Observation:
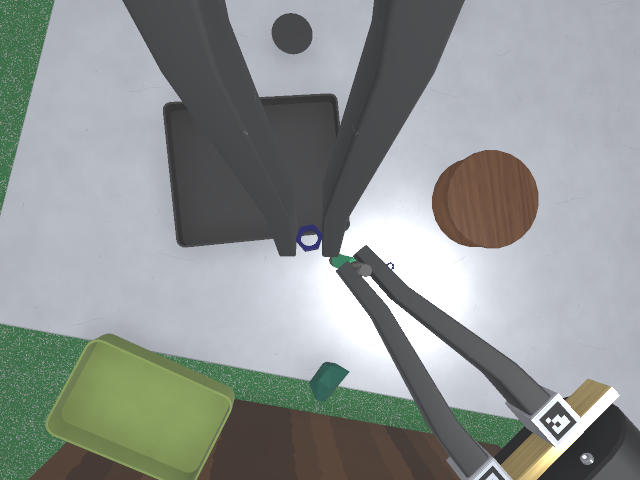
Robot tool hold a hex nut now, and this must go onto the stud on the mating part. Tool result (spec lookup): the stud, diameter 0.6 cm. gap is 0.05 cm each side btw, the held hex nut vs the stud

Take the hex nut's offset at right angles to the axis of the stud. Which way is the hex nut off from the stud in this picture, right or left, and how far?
Left, 26.6 mm

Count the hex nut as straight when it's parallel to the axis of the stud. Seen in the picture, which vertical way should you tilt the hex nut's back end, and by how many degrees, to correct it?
Down, 10.5°

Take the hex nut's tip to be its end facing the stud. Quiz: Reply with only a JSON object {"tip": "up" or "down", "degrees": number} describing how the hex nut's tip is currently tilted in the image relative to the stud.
{"tip": "down", "degrees": 10.5}

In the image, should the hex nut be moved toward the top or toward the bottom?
Bottom

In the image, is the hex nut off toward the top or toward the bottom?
Top
